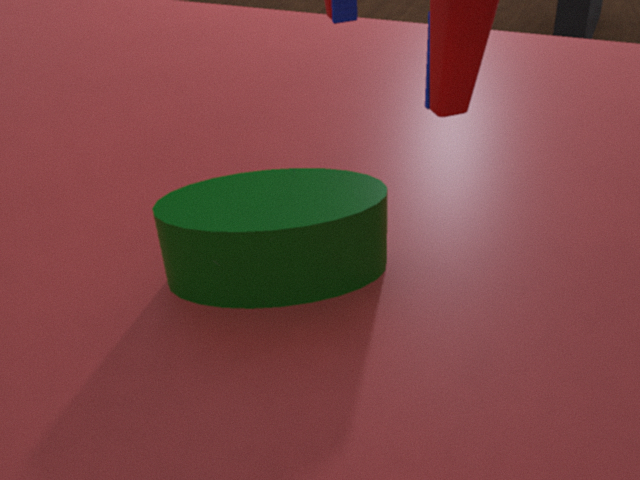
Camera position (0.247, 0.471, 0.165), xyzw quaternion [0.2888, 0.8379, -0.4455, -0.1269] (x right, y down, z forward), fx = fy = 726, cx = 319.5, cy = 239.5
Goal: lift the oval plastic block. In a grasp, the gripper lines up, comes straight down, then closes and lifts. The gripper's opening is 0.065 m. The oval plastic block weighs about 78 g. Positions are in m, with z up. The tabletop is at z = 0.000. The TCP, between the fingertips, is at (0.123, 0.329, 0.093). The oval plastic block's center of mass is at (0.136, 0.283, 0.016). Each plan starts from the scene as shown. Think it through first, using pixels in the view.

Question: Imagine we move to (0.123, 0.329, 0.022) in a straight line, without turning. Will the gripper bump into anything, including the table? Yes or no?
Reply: Path of the gripper's tip: (386, 58) to (384, 267)
Height above the table: 0.093 m to 0.022 m
After 0.060 m, a finger hits the oval plastic block at (357, 187).
Answer: Yes

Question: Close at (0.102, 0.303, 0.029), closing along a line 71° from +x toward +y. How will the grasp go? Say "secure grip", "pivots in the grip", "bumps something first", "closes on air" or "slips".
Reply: Open fingertips: (351, 156) and (420, 245)
Their height above the table: 0.029 m
Way in: clear.
The fingers overlap it by 0.004 m from their tips.
They meet a corner or a slope.
That's too steep for friction to hold.
Answer: slips
